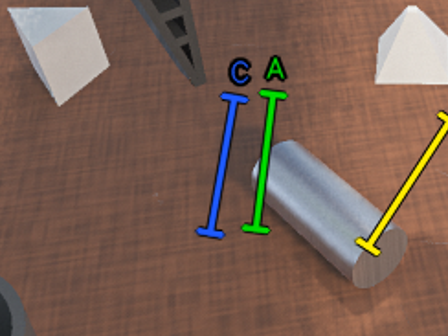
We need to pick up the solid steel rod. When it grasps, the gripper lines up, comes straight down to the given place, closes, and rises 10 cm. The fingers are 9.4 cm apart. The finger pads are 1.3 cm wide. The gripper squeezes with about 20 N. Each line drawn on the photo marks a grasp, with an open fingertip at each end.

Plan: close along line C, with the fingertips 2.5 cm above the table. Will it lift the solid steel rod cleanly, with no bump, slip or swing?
No
